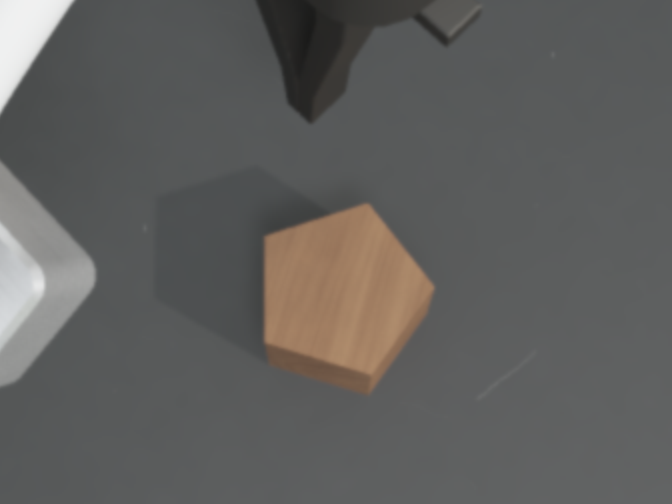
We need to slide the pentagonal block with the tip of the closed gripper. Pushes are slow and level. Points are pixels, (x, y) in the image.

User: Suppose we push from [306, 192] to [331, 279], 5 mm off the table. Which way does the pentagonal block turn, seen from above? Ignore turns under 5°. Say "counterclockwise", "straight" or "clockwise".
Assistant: straight
